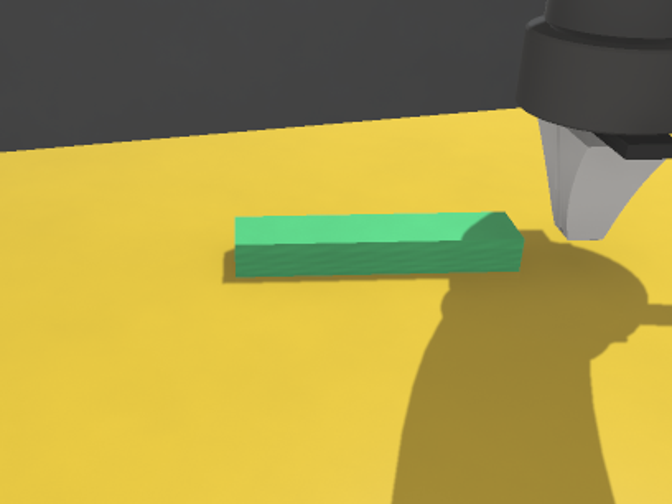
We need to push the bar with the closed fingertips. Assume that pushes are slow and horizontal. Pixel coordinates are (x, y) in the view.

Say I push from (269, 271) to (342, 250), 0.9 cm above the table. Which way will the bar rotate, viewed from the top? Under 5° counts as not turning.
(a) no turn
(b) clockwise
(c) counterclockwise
b
